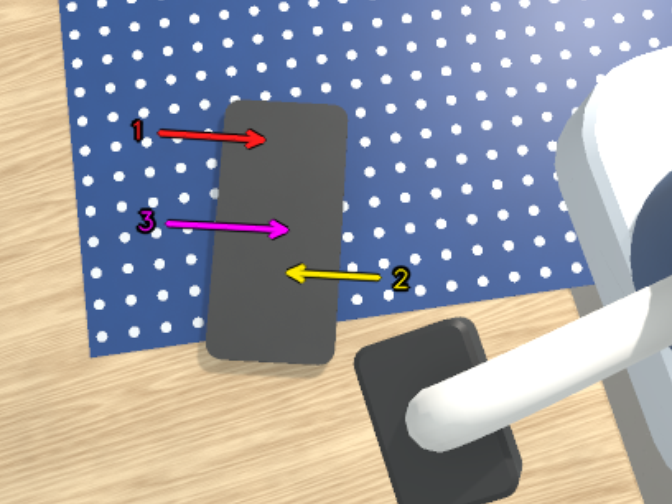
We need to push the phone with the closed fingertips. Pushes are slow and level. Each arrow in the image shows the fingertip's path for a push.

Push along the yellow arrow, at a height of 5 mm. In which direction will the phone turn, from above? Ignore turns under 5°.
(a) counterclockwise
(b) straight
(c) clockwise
c

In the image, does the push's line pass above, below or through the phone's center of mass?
Below it

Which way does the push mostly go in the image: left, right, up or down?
left

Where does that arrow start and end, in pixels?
From (378, 277) to (289, 272)
